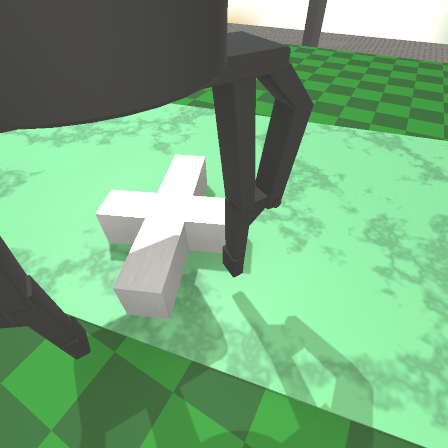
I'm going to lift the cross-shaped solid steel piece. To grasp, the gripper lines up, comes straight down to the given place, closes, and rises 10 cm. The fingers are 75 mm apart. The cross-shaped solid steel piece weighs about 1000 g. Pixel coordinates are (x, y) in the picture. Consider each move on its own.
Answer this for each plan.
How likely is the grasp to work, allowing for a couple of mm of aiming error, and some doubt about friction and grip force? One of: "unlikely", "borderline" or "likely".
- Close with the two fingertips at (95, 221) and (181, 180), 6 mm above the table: unlikely
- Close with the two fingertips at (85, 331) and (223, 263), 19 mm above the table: unlikely
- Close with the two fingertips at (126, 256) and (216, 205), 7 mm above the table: likely
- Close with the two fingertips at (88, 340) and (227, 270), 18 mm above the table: unlikely
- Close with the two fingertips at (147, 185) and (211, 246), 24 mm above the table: likely
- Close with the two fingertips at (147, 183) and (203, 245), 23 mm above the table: likely
